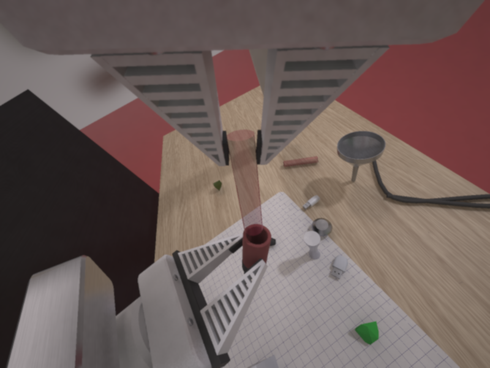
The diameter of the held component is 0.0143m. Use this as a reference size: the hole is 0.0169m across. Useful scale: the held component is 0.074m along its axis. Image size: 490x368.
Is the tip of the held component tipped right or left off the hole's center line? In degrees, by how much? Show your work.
Tip at [253, 228]
50 mm back along its center line: [245, 174]
If it were straight, that would be at [258, 174]
The difference has a component of 12.2 px left
At about 1.7 px/mm, that's 12.2 / 1.7 = 7.2 mm
Its back end leans asin(7.2 / 50) = 8° that way, so its tip points right
Answer: 8° right

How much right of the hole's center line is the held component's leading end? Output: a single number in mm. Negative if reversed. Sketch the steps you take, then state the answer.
Tip at [253, 228], hole at [257, 234]
Gap along the axis ≈ 7.6 mm
Pushed straight in, it lands at [252, 234]
Its miss has a component of 4.1 px left
Scale that way ≈ 1.28 px/mm
Offset = 4.1 / 1.28 = 3.2 mm
Answer: -3.2

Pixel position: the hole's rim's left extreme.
[246, 233]

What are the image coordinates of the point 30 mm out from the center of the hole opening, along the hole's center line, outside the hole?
[260, 207]

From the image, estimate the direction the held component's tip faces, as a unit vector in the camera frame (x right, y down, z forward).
[0.13, 0.78, 0.61]

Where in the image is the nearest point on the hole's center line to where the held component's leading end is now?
[257, 228]
